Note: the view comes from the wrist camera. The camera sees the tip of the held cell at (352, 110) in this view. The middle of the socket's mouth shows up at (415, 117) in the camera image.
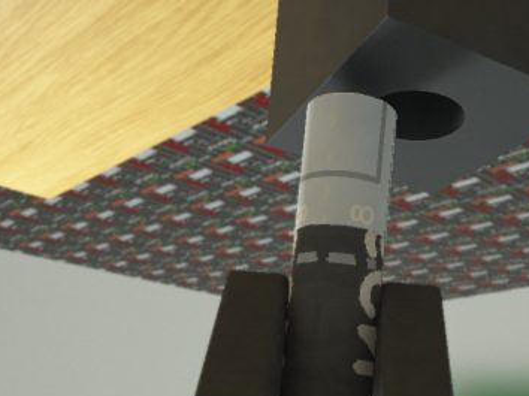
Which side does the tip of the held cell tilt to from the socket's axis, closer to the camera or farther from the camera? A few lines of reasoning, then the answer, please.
If it were straight, the held cell would be seen about 61° from end-on
It's seen about 67° from end-on
Its tail end leans 67 - 61 = 6° farther from the camera, so its tip points closer to the camera
=> closer
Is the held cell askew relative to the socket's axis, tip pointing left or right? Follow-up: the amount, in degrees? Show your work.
Tip at (352, 110)
30 mm back along its center line: (334, 296)
If it were straight, that would be at (338, 292)
The difference has a component of 4.8 px left
At about 6.47 px/mm, that's 4.8 / 6.47 = 0.7 mm
Its tail end leans asin(0.7 / 30) = 1° that way, so its tip points right
=> 1 degree right
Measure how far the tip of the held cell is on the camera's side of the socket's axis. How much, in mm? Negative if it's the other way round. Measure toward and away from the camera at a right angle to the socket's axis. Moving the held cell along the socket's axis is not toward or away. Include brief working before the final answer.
Tip at (352, 110), socket at (415, 117)
Gap along the axis ≈ 3.6 mm
Pushed straight in, it lands at (353, 90)
Its miss has a component of 23.7 px closer to the camera
Scale that way ≈ 3.16 px/mm
Offset = 23.7 / 3.16 = 7.5 mm
=> 7.5
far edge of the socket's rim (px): (412, 140)
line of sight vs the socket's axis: 61 degrees
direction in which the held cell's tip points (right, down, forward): [0.09, -0.99, 0.07]
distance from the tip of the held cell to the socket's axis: 12.9 mm
